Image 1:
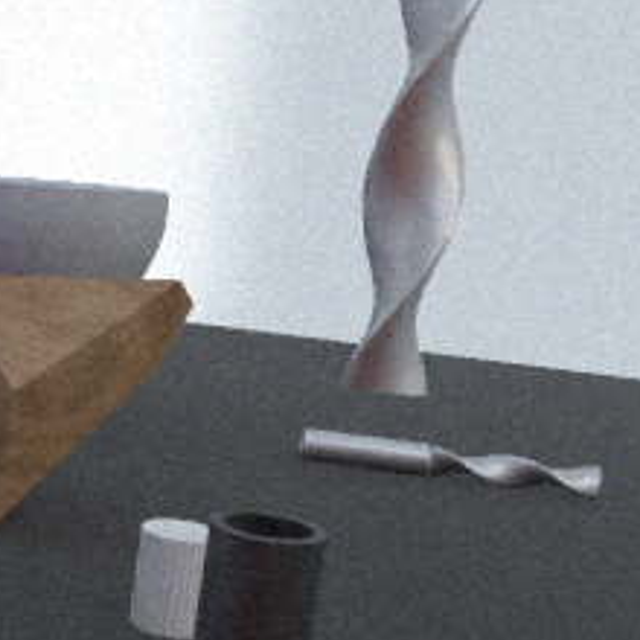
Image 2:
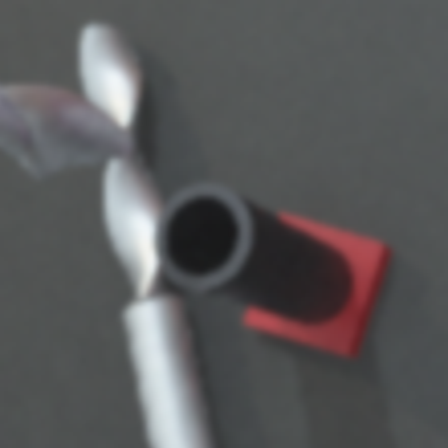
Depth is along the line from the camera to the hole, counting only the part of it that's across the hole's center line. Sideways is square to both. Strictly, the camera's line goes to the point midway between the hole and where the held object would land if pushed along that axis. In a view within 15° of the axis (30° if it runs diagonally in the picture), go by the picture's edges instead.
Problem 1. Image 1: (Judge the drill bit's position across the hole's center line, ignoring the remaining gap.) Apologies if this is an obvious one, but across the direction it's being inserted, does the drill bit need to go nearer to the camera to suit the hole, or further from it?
further
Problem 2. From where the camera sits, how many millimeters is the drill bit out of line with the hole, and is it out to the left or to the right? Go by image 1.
12.2 mm, to the right
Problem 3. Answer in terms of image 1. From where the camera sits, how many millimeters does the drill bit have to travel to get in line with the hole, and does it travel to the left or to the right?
12.2 mm, to the left
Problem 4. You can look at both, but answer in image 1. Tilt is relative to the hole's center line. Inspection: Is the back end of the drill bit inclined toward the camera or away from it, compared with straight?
The back end is inclined 5.8° away from the camera.
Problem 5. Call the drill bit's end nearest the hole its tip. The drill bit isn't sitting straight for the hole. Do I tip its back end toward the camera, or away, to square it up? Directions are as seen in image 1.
Toward
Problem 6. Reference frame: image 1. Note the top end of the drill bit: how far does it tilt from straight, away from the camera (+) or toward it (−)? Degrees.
5.8°
